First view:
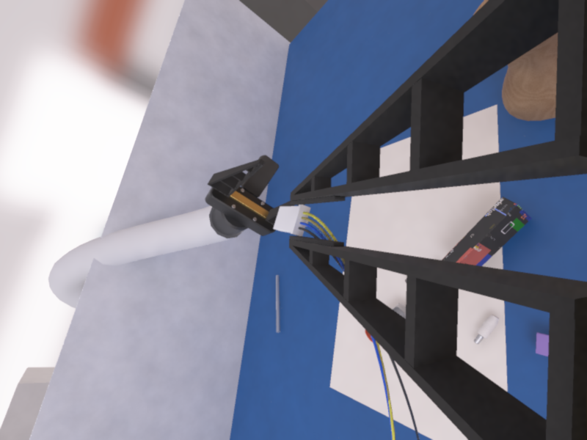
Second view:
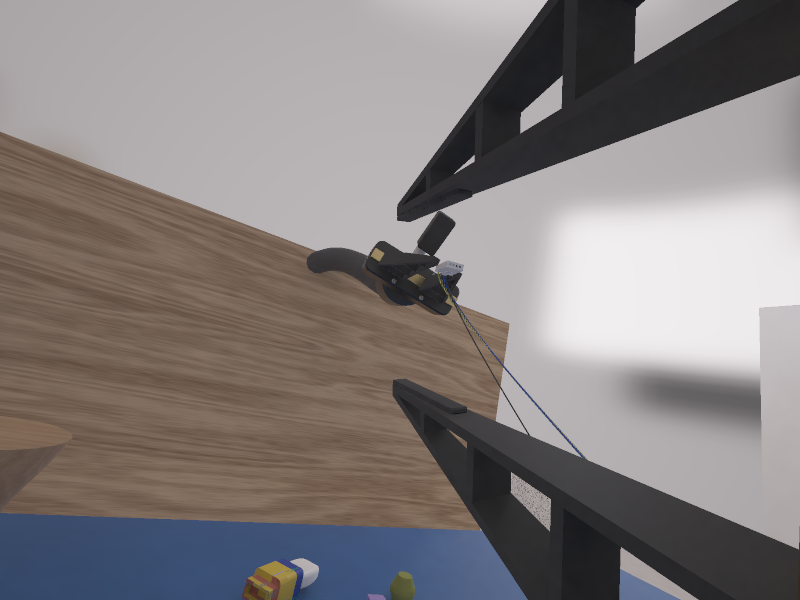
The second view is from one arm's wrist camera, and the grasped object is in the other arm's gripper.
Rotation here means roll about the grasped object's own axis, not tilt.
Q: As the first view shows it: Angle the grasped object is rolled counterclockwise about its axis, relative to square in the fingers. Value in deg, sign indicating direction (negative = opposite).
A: -16
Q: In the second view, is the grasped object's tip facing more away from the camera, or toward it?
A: toward
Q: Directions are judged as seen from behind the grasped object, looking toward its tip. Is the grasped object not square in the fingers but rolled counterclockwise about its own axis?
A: no
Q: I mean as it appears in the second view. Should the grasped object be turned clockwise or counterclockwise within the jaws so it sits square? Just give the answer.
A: clockwise
